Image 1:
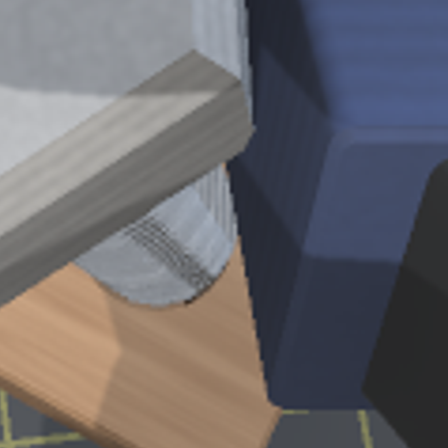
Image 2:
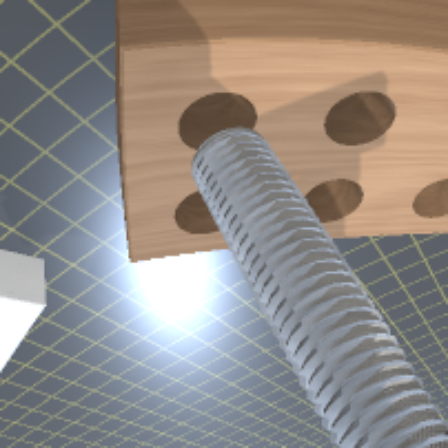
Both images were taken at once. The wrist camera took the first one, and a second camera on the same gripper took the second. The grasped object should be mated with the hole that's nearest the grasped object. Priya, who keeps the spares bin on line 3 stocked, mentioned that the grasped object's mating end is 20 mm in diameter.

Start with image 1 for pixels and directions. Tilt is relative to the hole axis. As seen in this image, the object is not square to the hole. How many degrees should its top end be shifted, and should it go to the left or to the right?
11 degrees, to the right
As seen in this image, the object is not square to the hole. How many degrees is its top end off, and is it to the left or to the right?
11 degrees, to the left
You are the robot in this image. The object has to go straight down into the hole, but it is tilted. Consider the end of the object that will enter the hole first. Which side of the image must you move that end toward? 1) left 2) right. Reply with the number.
1
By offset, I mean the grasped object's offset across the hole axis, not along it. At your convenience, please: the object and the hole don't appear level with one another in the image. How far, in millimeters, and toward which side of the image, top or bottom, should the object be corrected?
Toward the top, 1 mm
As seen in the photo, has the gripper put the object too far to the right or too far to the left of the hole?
It has put it too far to the left.
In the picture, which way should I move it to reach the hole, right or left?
right
